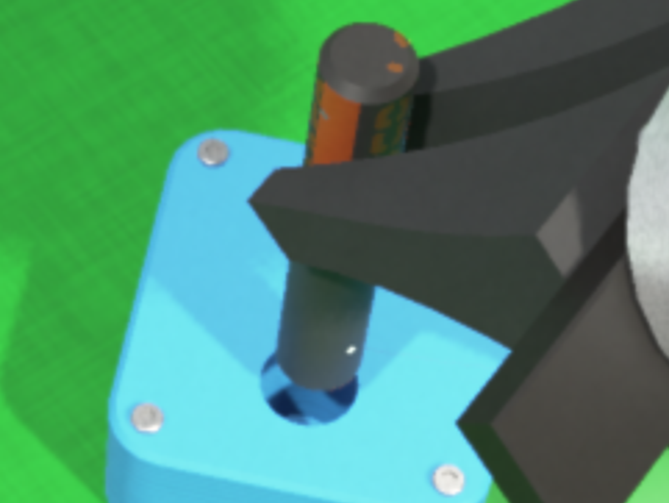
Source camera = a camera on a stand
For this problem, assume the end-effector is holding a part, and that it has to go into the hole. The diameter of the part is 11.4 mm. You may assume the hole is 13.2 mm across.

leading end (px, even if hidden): (318, 357)
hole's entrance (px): (309, 383)
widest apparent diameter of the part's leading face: 68 px
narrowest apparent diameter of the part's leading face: 58 px
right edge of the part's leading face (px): (351, 363)
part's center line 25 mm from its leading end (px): (335, 253)
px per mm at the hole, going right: 7.6
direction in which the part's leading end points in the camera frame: [-0.08, 0.48, 0.88]
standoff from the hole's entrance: 6 mm
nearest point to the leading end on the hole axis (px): (313, 359)
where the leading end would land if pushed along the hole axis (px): (314, 382)
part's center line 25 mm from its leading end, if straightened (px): (335, 253)

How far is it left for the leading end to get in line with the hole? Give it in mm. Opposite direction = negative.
1

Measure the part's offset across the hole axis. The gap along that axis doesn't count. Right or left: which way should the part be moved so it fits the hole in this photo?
left

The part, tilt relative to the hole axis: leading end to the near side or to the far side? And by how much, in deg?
0 deg

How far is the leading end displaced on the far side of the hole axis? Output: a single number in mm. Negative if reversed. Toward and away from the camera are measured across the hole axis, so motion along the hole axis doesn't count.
0

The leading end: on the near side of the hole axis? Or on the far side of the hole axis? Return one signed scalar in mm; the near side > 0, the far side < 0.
0
